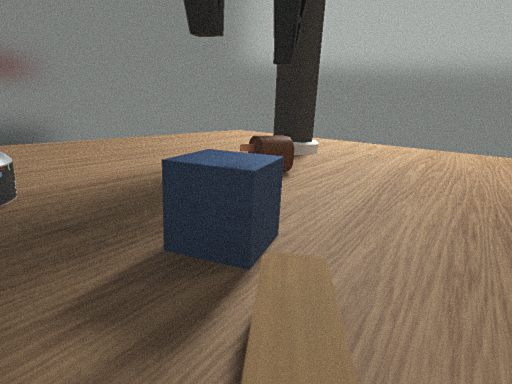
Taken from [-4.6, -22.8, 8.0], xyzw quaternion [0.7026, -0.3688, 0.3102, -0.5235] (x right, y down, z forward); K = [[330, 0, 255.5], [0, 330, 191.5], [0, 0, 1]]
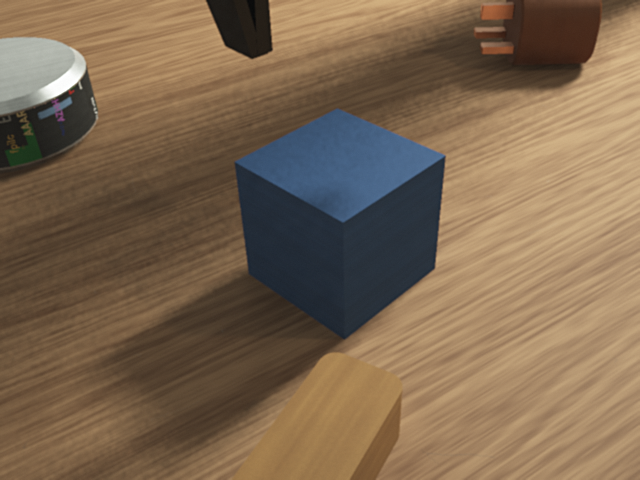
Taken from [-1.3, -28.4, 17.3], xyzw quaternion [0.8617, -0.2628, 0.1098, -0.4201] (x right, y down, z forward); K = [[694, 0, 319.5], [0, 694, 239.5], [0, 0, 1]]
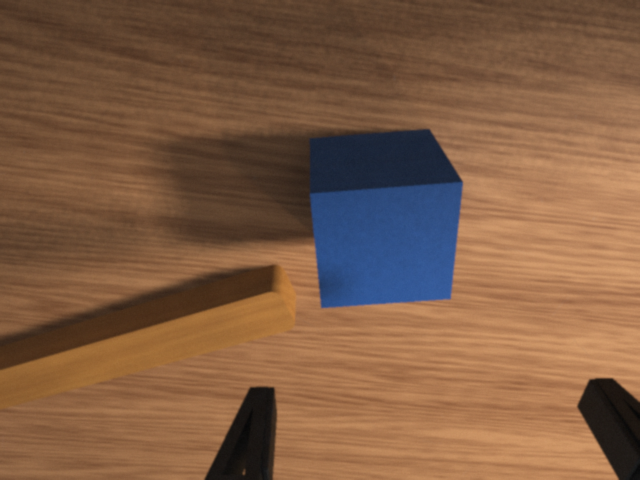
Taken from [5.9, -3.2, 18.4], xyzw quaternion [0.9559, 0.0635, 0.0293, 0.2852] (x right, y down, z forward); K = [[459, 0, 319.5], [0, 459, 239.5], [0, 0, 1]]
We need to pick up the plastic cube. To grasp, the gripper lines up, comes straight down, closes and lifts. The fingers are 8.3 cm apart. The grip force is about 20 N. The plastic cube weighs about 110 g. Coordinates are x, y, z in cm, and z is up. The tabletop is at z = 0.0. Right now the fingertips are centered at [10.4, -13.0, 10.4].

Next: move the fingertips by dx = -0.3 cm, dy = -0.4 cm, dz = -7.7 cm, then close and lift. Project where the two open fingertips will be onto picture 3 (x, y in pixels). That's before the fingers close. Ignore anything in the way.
[278, 249] and [478, 244]

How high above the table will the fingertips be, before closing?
2.7 cm

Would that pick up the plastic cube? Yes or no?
Yes
